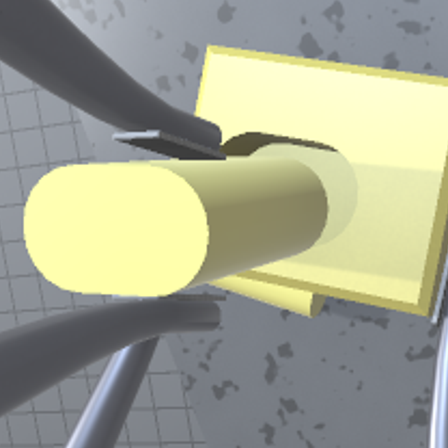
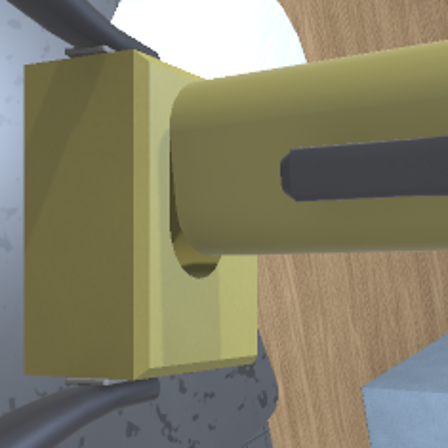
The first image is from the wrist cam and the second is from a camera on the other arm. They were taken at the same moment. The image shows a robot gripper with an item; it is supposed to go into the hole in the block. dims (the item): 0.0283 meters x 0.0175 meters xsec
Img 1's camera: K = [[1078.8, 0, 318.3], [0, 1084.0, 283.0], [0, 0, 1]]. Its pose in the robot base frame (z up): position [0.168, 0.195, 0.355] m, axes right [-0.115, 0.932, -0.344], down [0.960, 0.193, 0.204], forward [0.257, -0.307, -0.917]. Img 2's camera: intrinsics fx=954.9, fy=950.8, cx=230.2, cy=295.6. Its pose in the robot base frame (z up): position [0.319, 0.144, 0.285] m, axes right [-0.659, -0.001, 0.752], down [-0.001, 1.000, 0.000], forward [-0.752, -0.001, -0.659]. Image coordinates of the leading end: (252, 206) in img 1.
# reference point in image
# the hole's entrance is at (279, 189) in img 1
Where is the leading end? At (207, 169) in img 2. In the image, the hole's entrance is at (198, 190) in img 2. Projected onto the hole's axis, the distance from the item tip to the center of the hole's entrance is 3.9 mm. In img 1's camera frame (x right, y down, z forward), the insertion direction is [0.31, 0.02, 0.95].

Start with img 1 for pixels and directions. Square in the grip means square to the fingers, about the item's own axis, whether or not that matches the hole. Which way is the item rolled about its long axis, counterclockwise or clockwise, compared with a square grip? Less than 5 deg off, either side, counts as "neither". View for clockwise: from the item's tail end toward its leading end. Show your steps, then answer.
Across its leading end, its midline runs from (252, 157) to (253, 255)
Square in the fingers, that would run from (250, 157) to (255, 255)
So it's rolled about 3° clockwise
Answer: neither
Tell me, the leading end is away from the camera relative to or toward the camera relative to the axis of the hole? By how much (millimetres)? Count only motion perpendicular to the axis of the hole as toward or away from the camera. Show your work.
Img 1: leading end at (252, 206), hole at (279, 189)
Img 2: leading end at (207, 169), hole at (198, 190)
Let g be the gap along the axis, d the offset away from img 1's camera, and s the offset downward in img 1
s ≈ 4.3 mm
In img 1 it looks 3.6 mm out along the axis: 0.36 g + 0.93 d - 0.03 s = 3.6
In img 2 it looks 1.6 mm out along the axis: 0.87 g + 0.1 d - 0.48 s = 1.6
Solving: g = 3.9 mm, d = 2.5 mm
Answer: away, 2.5 mm
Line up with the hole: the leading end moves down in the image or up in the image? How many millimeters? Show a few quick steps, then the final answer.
Leading end at (252, 206), hole at (279, 189)
Gap along the axis ≈ 3.9 mm
Pushed straight in, it lands at (260, 208)
Its miss has a component of 23.7 px down in the image
Scale that way ≈ 5.57 px/mm
Offset = 23.7 / 5.57 = 4.3 mm
Answer: up, 4.3 mm
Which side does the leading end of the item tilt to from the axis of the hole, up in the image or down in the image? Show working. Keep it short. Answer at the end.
Leading end at (252, 206)
30 mm back along its center line: (176, 219)
If it were straight, that would be at (180, 188)
The difference has a component of 30.6 px down in the image
At about 6.63 px/mm, that's 30.6 / 6.63 = 4.6 mm
Its tail end leans asin(4.6 / 30) = 9° that way, so its leading end points up in the image
Answer: up
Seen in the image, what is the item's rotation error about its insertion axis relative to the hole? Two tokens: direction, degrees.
anticlockwise 8
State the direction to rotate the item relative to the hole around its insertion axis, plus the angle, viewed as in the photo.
clockwise, 8°
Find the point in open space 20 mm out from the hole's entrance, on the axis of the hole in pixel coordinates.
(237, 176)
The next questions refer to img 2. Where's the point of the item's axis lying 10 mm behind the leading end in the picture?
(257, 164)
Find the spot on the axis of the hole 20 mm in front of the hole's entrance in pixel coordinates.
(308, 183)
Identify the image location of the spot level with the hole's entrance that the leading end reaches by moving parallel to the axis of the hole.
(186, 170)
